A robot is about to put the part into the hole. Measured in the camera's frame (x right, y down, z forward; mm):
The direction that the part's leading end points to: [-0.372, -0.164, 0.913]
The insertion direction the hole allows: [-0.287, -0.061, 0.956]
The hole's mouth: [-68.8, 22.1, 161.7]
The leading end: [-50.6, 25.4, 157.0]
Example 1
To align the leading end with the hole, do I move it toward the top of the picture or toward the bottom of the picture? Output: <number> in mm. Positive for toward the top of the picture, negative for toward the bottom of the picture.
+2.9
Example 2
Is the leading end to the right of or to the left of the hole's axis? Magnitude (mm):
16.0 mm right
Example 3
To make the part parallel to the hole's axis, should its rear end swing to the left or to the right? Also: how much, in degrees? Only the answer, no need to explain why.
5 degrees left
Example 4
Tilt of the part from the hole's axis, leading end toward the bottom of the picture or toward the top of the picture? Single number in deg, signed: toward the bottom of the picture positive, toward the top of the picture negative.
-6
